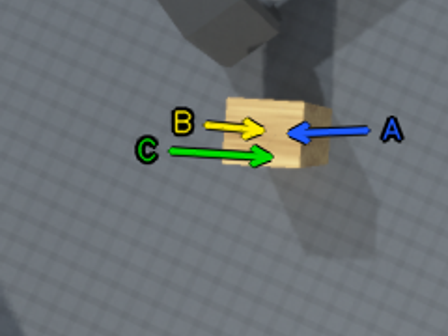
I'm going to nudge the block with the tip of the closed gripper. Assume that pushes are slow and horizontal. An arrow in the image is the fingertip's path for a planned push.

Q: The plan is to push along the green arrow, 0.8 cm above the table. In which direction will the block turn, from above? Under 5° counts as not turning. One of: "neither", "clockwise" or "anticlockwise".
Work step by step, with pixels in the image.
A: The push goes from [172, 151] to [268, 157].
In the image, it goes mostly right.
The center of mass is at [281, 133]. Projected to the push's height, it's at [292, 134].
The push's line passes below the center of mass.
Pushing right, below the center of mass, turns it counterclockwise.
Answer: anticlockwise
